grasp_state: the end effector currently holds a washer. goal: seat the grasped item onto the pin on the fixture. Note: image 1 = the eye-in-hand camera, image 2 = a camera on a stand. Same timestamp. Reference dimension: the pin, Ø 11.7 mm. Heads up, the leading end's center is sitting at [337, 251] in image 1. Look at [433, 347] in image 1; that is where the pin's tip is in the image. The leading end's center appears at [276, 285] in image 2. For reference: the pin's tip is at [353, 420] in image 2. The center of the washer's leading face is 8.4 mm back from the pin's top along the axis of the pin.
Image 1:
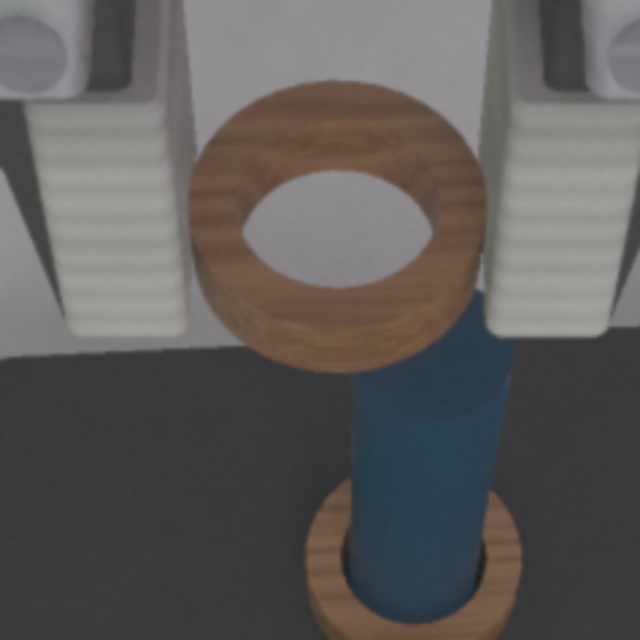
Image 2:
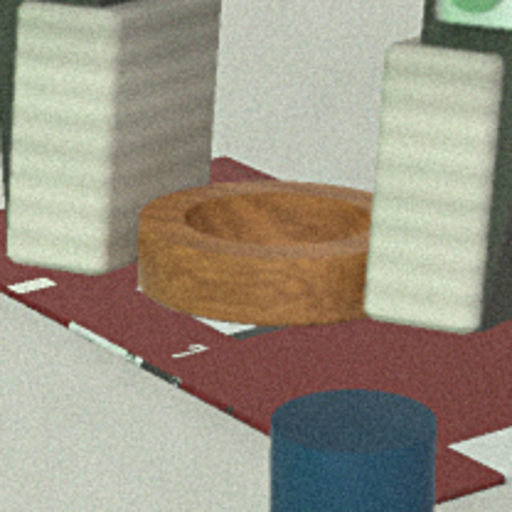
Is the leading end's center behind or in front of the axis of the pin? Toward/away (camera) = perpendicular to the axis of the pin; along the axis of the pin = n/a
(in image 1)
Behind
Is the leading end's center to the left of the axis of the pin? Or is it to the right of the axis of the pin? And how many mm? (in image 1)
Left, 7.0 mm
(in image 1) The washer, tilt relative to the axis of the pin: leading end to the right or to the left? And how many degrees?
Right, 0.2°
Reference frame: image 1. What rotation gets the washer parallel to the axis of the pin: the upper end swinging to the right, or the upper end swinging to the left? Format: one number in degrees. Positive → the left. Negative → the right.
-0.2
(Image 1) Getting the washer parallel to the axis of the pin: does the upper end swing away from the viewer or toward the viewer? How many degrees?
Toward, 3.8°
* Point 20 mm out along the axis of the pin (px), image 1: [450, 165]
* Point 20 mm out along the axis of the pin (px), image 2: [357, 149]
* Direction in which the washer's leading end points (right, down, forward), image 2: [0.01, 0.92, 0.39]
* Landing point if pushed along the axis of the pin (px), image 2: [275, 395]
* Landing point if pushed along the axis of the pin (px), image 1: [337, 322]
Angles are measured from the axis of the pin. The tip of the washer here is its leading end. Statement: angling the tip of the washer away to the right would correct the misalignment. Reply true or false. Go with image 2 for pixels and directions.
true
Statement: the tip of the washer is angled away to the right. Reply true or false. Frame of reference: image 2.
false
